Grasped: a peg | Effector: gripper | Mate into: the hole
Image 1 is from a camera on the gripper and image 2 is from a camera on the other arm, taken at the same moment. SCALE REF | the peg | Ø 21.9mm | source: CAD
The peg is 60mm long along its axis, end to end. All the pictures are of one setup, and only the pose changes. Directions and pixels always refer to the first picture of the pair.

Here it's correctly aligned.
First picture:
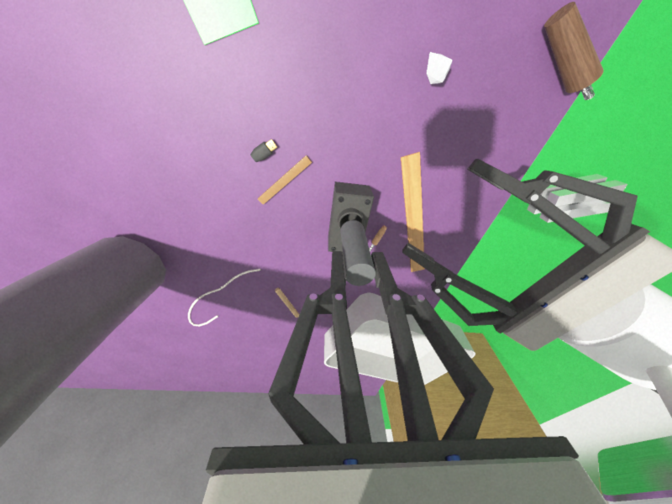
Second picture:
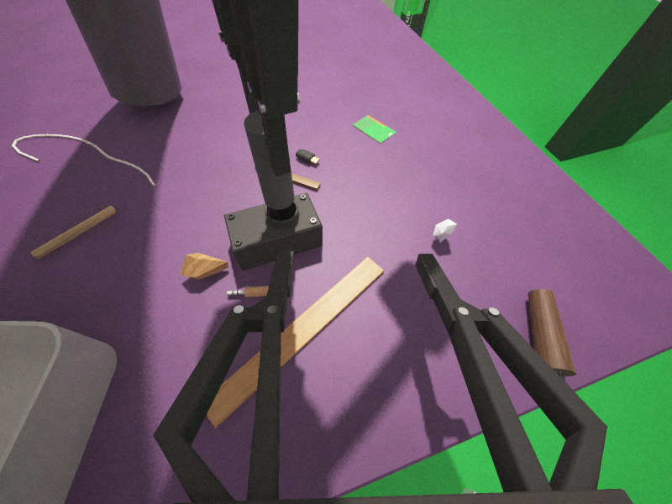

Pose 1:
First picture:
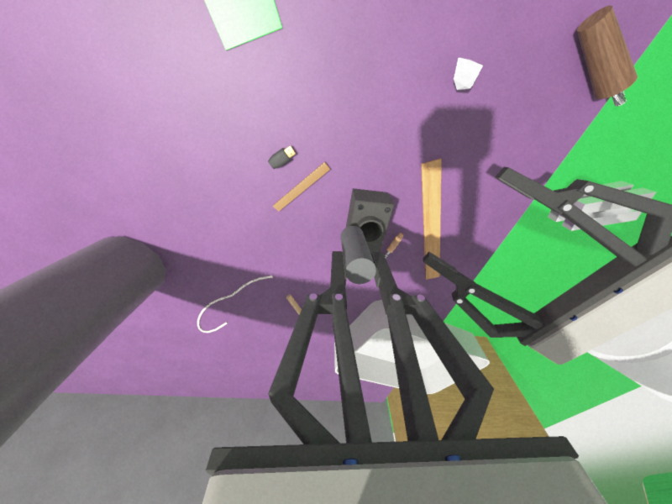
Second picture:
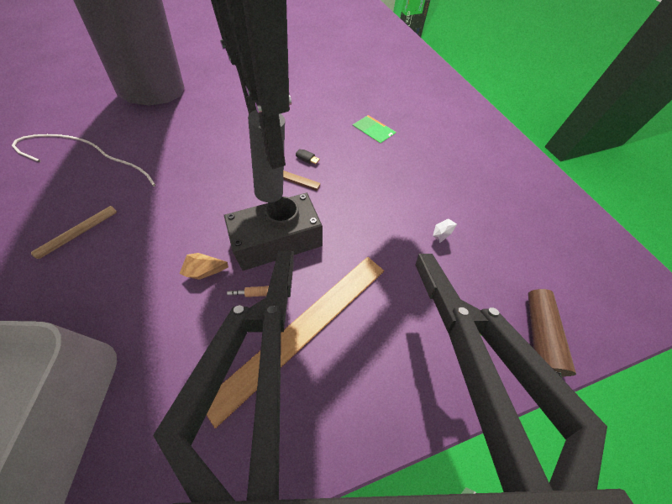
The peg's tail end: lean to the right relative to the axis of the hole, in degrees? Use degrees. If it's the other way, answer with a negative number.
+2.7

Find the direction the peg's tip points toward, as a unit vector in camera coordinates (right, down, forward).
[-0.04, -0.48, 0.88]

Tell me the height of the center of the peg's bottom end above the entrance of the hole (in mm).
3

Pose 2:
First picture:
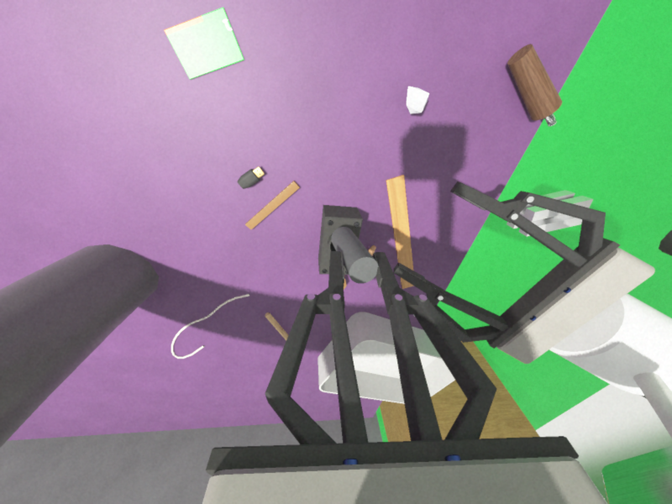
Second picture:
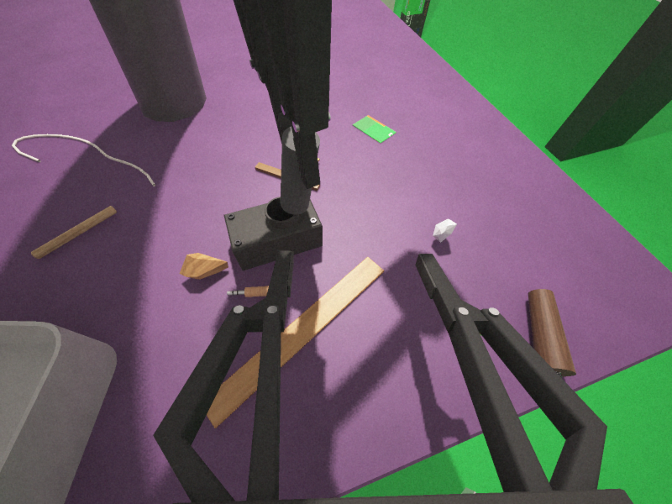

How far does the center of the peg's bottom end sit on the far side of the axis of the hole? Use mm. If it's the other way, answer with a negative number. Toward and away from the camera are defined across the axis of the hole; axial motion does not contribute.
-10

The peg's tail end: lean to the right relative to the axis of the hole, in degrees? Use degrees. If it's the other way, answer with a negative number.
+8.1

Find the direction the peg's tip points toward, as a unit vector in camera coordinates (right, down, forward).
[-0.23, -0.45, 0.87]

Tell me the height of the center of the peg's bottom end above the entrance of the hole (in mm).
2
